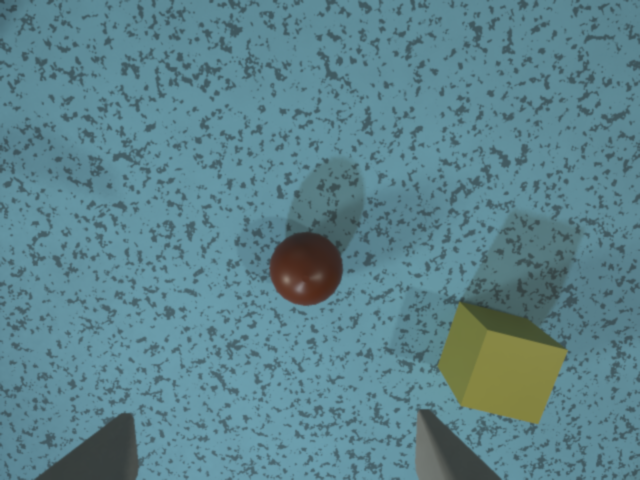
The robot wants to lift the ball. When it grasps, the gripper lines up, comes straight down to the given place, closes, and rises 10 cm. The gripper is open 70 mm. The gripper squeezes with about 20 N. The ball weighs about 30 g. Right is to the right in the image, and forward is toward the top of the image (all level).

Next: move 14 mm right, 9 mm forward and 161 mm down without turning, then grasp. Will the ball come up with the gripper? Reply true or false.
true

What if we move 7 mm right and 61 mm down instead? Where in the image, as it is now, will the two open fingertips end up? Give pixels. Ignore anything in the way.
(216, 340) and (397, 338)
